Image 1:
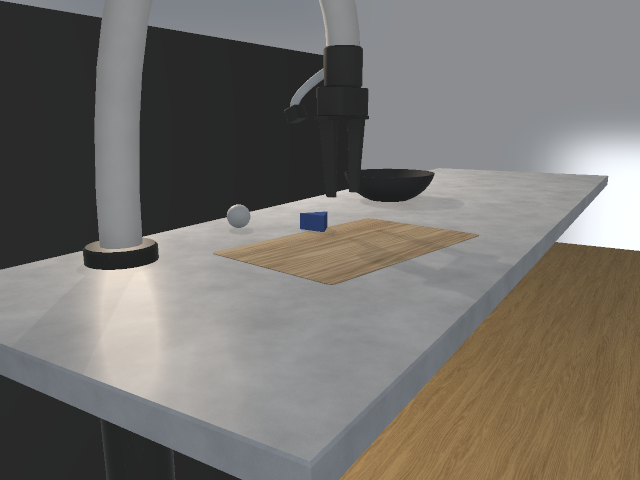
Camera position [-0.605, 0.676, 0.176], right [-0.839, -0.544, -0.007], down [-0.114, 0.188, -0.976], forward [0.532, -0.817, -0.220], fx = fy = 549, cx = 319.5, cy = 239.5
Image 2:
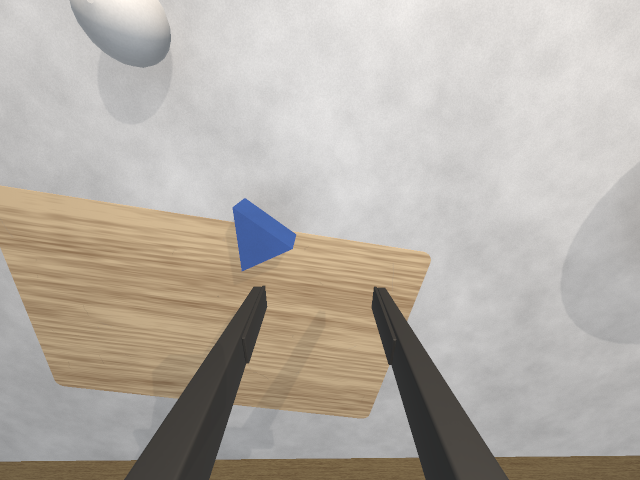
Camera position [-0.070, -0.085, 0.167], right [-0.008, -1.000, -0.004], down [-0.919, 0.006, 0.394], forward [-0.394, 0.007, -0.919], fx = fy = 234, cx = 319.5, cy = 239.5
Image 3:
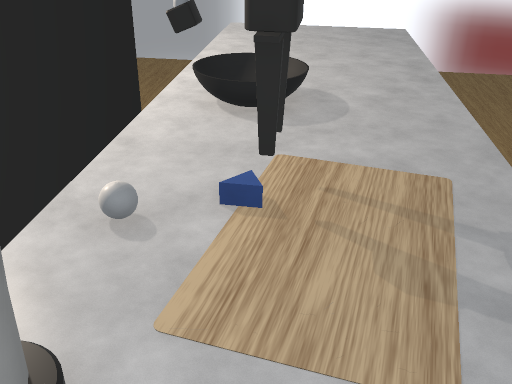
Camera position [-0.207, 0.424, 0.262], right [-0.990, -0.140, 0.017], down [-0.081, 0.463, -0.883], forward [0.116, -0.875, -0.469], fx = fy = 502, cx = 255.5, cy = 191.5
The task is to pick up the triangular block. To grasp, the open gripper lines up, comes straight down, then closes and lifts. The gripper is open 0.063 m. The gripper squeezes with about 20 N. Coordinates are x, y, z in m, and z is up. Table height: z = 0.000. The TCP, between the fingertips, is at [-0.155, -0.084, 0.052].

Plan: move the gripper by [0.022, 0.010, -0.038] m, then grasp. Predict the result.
A finger hits the triangular block on the way in.

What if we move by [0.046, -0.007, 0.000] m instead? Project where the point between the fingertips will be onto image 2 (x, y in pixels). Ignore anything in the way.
[332, 223]

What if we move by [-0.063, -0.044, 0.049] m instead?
[407, 457]

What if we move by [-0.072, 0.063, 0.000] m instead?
[233, 379]

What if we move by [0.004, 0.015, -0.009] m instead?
[295, 283]

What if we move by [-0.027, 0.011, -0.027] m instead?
[305, 304]
